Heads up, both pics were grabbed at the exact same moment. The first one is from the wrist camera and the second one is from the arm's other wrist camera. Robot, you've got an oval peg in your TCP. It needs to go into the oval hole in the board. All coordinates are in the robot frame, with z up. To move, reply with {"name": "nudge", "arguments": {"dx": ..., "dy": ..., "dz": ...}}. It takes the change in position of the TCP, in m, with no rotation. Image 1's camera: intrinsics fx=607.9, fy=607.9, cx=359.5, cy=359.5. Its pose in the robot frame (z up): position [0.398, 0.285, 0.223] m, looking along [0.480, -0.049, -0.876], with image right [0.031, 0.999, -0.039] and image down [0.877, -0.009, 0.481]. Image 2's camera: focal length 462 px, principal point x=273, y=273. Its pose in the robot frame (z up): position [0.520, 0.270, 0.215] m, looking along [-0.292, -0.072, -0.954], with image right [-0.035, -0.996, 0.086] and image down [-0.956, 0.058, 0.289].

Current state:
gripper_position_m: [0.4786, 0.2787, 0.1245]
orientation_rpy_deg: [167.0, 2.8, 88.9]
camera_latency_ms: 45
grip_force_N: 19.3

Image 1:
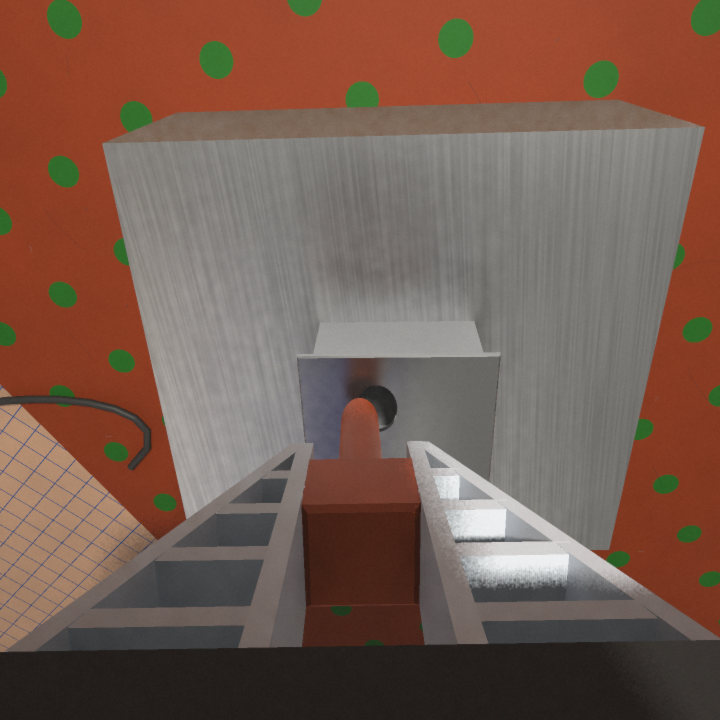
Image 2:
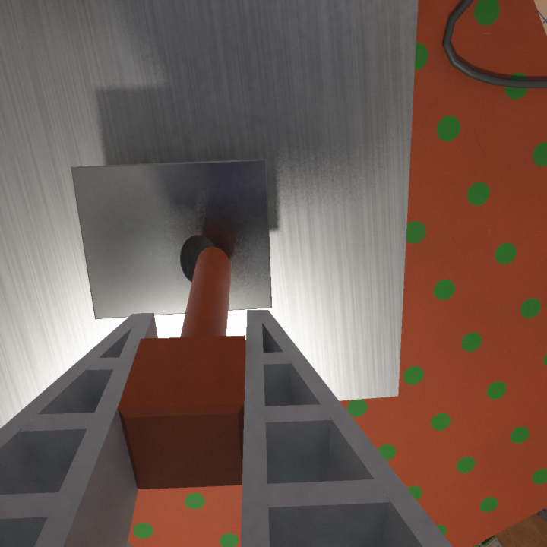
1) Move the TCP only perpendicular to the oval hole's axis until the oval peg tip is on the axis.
{"name": "nudge", "arguments": {"dx": 0.0005, "dy": 0.0043, "dz": 0.0000}}

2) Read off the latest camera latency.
45 ms
